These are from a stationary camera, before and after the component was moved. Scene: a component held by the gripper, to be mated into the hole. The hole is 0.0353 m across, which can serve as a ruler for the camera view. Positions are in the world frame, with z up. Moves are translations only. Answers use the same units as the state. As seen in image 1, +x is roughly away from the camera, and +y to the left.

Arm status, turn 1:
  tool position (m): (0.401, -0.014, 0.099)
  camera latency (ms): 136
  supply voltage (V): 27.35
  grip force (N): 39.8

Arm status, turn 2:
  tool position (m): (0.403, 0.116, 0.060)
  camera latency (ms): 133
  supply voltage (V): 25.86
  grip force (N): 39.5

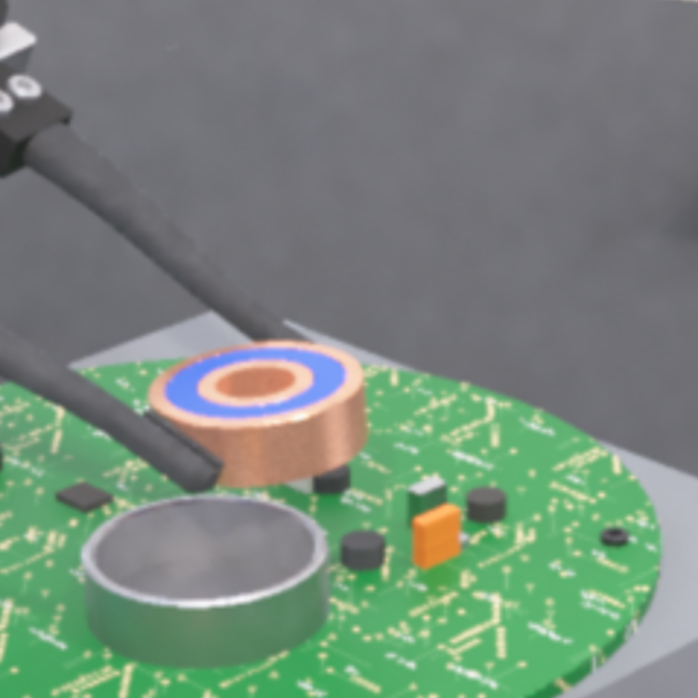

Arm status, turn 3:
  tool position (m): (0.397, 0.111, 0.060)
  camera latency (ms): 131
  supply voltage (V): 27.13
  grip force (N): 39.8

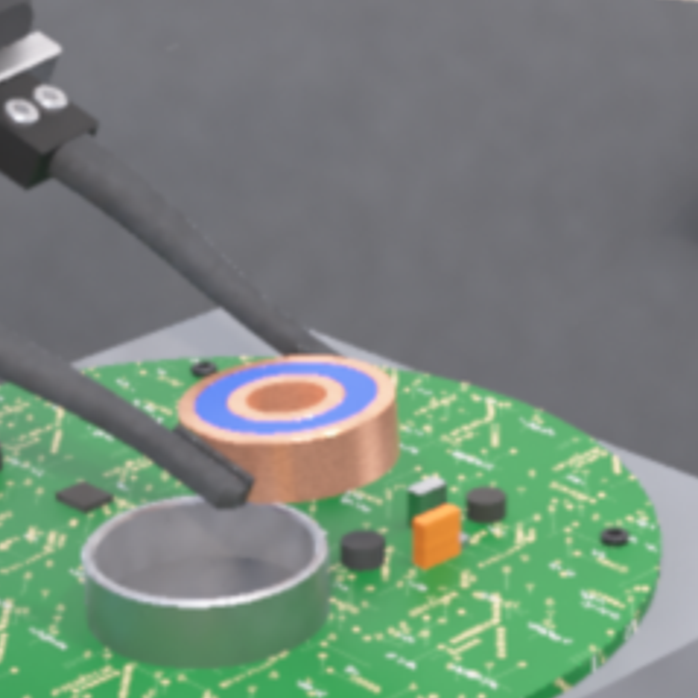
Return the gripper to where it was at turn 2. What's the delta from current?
(0.006, 0.005, 0.000)
